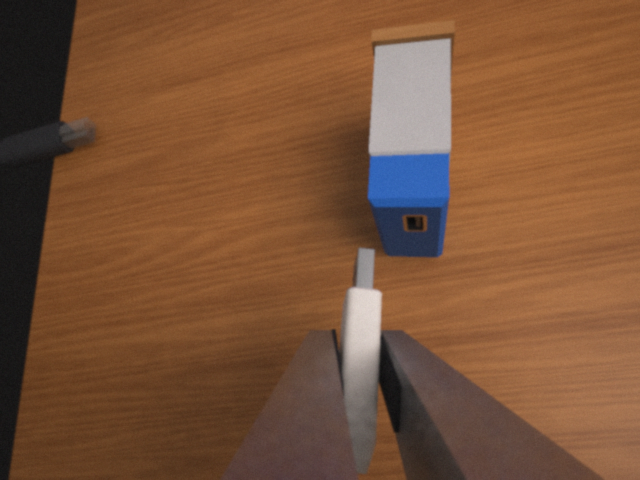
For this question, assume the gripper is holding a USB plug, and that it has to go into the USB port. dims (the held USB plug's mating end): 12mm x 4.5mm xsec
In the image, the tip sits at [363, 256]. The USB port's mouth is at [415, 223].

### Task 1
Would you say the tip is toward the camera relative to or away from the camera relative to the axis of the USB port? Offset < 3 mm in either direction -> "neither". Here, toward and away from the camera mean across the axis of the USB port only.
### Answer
Toward
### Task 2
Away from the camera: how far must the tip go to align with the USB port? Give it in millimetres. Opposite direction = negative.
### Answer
9.3
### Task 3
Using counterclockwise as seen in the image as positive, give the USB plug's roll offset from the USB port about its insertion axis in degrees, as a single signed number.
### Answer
-14
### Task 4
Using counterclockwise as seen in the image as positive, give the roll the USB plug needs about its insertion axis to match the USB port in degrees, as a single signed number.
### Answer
14
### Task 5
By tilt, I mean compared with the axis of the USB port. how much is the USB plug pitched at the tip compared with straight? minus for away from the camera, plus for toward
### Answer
-8°
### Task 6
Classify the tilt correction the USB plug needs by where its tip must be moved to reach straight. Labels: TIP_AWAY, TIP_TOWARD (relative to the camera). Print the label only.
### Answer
TIP_TOWARD
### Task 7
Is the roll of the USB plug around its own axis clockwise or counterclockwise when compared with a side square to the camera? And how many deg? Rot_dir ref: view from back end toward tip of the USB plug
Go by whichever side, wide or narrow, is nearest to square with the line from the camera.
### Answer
Clockwise, 6°
